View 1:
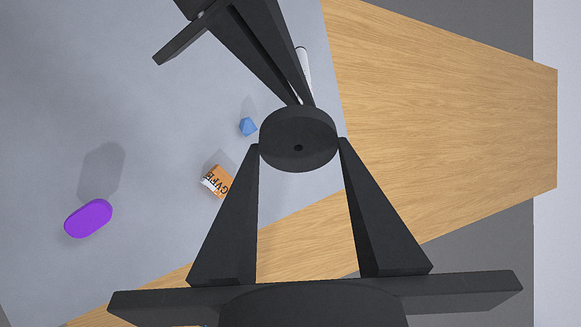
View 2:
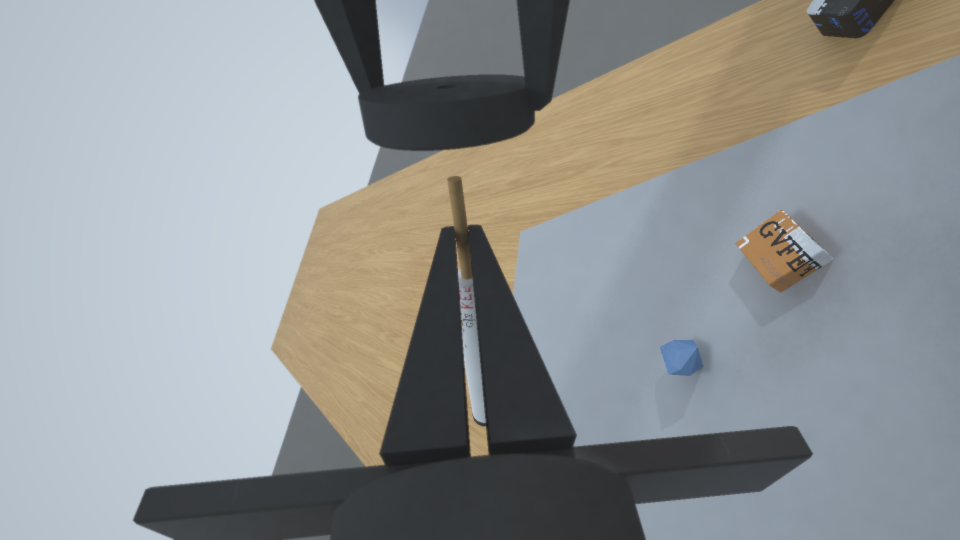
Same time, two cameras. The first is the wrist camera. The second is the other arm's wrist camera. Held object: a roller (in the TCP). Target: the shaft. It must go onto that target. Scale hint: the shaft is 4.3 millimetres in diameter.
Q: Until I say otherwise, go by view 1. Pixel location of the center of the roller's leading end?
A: (297, 135)
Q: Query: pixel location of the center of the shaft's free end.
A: (308, 128)
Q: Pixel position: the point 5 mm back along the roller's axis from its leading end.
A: (298, 141)
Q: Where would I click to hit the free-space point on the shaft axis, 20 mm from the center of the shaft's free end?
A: (311, 150)
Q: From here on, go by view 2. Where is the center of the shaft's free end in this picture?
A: (454, 178)
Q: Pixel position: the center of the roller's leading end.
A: (450, 128)
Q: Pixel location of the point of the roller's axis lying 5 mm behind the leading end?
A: (448, 107)
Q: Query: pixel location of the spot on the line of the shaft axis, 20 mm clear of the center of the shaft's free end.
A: (444, 108)
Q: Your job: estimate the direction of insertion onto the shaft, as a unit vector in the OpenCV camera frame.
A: [0.10, 0.83, 0.55]
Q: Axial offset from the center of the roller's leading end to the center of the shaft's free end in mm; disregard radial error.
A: 17.9 mm
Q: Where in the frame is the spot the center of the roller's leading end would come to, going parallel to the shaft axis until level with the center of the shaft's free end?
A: (459, 195)
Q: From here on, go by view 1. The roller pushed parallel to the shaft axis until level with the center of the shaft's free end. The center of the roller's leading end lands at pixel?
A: (296, 115)
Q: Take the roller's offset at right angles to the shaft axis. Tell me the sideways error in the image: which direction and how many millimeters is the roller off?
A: Left, 6.9 mm
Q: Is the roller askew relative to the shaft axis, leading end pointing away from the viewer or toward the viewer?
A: Toward
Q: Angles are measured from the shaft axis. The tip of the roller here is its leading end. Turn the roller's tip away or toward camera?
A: away
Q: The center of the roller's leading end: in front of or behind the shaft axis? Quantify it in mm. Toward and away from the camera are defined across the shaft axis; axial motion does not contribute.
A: 10.4 mm in front
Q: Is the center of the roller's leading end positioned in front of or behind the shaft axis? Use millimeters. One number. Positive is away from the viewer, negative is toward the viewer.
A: -10.4
